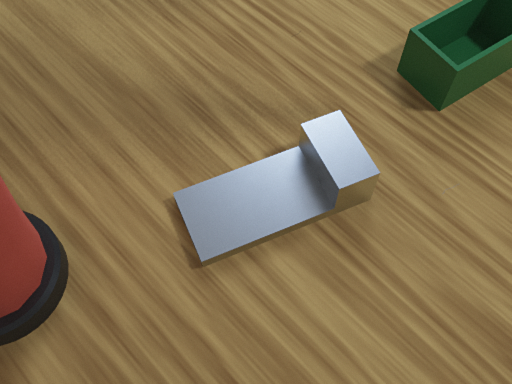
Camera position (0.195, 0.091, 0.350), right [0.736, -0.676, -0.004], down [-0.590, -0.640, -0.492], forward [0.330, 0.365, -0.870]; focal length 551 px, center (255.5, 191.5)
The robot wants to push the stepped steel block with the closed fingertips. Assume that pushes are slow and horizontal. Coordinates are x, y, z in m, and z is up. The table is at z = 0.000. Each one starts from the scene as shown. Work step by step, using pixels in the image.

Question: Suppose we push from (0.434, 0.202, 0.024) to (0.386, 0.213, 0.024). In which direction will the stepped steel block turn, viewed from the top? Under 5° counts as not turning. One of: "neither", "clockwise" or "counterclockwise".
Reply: Center of mass: (297, 181)
Path: (395, 120) to (339, 148)
Looking along the push, its line passes 0.003 m right of the center of mass.
That leaves almost no lever to turn it.
Answer: neither

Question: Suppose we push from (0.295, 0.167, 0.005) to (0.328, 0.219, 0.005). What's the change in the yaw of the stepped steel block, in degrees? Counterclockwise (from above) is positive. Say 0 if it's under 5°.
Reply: Center of mass: (297, 181)
Path: (291, 286) to (274, 204)
Looking along the push, its line passes 0.019 m left of the center of mass.
Pushing on the left turns it clockwise.
Answer: -23

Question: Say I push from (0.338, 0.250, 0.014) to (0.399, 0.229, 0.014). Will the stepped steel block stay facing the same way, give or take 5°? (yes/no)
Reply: Center of mass: (297, 181)
Path: (254, 162) to (334, 132)
Looking along the push, its line passes 0.026 m left of the center of mass.
Pushing on the left turns it clockwise.
Answer: no
